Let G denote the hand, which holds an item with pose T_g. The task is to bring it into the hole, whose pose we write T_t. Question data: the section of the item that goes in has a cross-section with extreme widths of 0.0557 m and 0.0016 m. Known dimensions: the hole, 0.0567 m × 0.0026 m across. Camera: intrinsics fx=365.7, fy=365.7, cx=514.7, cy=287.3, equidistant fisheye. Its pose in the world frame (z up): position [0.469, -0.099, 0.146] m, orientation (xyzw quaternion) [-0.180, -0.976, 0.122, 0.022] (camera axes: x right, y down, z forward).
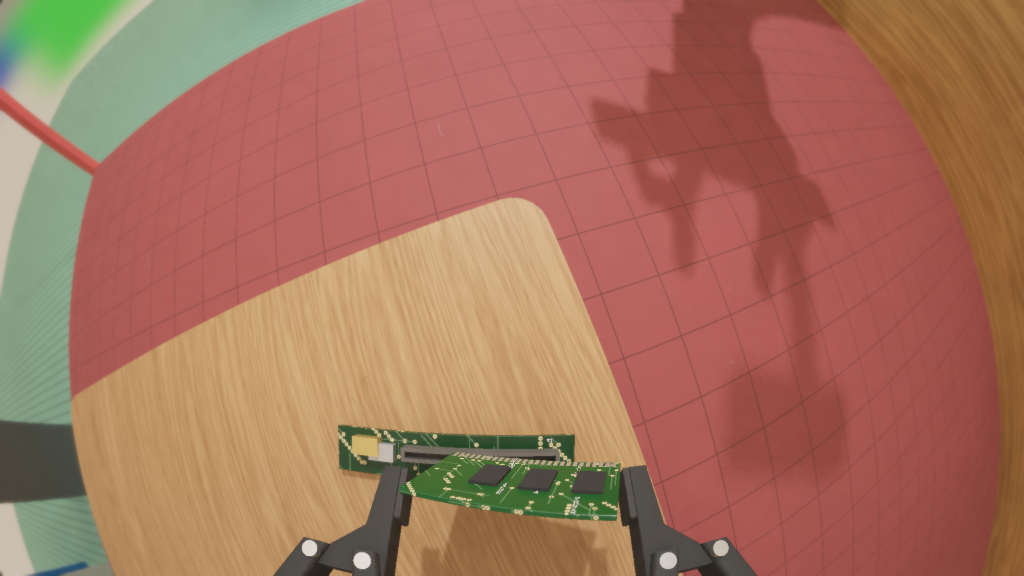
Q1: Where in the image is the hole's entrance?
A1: (478,459)
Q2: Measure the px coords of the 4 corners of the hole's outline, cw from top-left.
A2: (404,451), (556,455), (555,462), (404,458)
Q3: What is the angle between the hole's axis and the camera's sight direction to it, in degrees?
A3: 14 degrees
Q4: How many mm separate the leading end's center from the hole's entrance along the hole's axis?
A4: Hard to tell from nearly end-on: roughly 11 to 26 mm. A look from the side would settle it.
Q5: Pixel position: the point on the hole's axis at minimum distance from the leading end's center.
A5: (473,470)
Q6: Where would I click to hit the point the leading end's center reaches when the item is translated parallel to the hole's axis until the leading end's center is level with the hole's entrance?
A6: (531,451)
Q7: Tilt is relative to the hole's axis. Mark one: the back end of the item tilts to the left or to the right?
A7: left
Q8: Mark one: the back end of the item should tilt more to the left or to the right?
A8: right
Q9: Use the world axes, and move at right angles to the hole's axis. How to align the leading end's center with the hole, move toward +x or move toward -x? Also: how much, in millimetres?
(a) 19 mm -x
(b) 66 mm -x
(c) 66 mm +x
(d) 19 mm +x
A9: d
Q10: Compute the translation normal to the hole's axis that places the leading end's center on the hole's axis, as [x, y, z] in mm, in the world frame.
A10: [19.0, -4.0, 0.0]
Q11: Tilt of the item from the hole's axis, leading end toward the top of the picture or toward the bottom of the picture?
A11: up
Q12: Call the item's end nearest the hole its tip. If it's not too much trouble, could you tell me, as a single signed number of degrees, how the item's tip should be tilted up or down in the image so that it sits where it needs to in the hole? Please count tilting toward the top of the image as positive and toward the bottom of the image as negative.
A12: -8°
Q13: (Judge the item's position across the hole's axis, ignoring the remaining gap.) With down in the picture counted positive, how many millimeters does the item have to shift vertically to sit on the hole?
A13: 3 mm
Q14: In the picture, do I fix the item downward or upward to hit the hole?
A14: Fix it downward in the picture.
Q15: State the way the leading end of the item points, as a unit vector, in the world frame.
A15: [-0.32, -0.02, -0.95]
